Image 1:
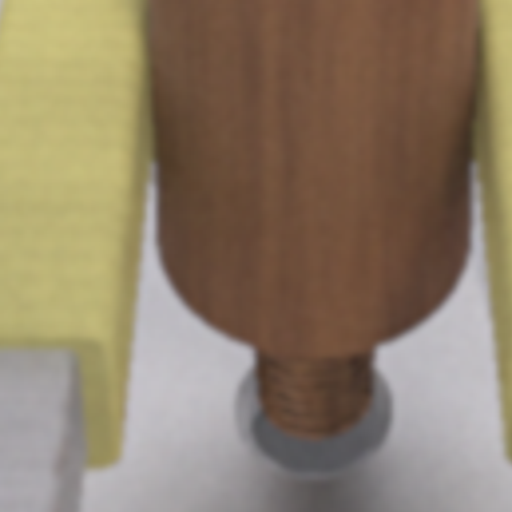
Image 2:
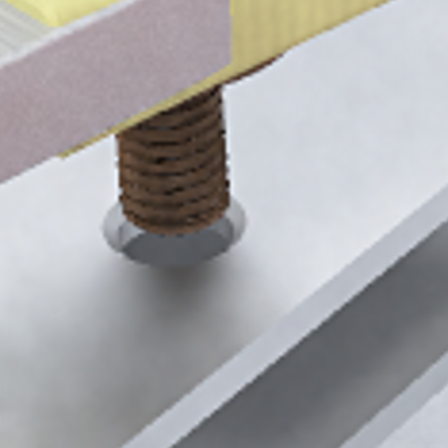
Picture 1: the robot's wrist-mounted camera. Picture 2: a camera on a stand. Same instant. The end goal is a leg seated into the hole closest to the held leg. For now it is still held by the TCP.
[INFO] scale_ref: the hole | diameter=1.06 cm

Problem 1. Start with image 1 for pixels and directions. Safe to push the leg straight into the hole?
Yes. It's lined up and straight, so slide it straight in.
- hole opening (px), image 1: (313, 407)
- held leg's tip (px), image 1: (315, 390)
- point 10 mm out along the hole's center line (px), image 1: (313, 324)
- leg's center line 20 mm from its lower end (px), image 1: (314, 216)
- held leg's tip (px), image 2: (175, 205)
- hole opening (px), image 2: (174, 223)
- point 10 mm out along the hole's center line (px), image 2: (168, 129)
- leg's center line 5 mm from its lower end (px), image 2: (172, 159)
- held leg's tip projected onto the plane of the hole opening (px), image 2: (176, 223)
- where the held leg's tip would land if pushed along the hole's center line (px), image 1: (315, 405)
